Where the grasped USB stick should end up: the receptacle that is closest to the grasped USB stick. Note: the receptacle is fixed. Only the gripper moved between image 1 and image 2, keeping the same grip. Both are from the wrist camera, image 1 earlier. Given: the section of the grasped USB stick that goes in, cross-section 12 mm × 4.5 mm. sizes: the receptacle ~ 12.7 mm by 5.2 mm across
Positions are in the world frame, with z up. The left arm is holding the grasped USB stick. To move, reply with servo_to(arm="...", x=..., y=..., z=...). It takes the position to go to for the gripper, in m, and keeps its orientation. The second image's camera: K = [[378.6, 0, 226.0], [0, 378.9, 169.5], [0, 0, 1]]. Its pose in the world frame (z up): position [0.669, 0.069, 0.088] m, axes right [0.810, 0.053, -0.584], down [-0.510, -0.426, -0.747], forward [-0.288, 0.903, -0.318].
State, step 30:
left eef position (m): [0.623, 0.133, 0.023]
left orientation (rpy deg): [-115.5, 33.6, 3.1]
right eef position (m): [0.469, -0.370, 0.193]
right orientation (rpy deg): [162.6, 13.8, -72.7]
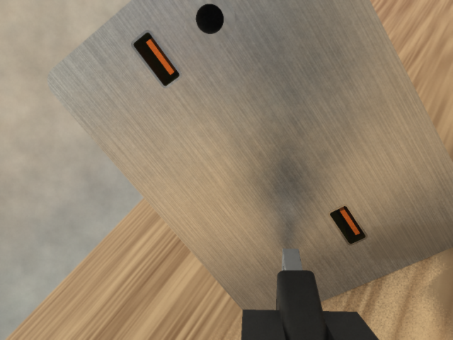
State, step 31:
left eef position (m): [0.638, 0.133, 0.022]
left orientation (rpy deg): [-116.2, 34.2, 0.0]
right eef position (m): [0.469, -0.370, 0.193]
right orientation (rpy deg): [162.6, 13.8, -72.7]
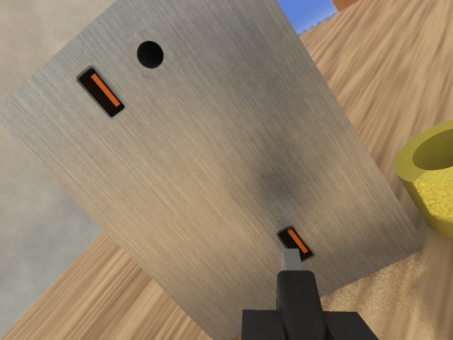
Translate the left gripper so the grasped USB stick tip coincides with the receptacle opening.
servo_to(arm="left", x=0.641, y=0.141, z=0.022)
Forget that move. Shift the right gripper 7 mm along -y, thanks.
servo_to(arm="right", x=0.469, y=-0.377, z=0.193)
